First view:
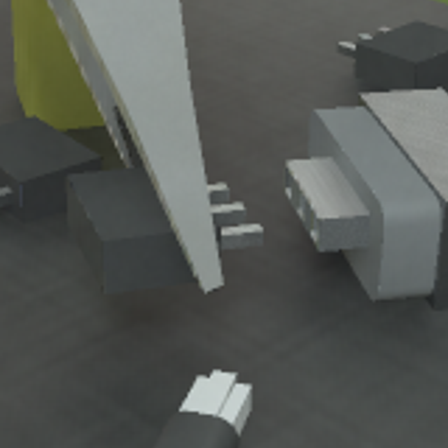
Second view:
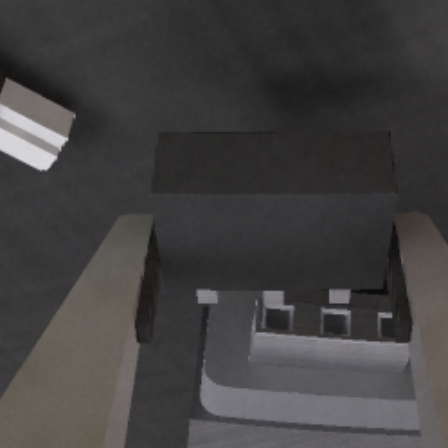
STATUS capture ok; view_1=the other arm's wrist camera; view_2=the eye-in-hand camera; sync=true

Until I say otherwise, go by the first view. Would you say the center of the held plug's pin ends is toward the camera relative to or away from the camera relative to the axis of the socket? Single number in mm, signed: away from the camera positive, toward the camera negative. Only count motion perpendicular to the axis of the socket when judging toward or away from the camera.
-16
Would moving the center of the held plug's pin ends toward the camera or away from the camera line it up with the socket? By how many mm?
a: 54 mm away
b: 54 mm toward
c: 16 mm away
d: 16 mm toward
c
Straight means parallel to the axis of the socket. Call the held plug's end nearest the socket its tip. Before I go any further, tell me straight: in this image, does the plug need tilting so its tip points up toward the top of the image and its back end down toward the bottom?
No
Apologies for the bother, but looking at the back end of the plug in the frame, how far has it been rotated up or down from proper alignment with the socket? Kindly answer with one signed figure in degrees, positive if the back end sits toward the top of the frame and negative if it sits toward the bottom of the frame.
-2°
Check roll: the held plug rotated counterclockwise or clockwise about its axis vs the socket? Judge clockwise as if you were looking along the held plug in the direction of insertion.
counterclockwise
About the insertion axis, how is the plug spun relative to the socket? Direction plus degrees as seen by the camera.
CCW 3°
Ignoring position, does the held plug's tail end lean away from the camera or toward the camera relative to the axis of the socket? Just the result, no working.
toward
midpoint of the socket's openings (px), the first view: [300, 204]
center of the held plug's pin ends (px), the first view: [243, 212]
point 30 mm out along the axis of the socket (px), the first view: [183, 215]
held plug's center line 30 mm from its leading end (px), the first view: [119, 227]
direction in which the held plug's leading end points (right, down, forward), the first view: [0.95, -0.12, 0.29]
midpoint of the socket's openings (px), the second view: [335, 322]
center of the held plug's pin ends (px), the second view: [273, 295]
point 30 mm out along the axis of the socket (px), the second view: [362, 235]
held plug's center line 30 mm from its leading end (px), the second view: [273, 196]
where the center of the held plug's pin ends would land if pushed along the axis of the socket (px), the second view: [263, 345]
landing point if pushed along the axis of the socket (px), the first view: [318, 206]
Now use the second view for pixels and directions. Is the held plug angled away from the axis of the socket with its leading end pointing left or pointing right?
right
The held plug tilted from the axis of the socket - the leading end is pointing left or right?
right
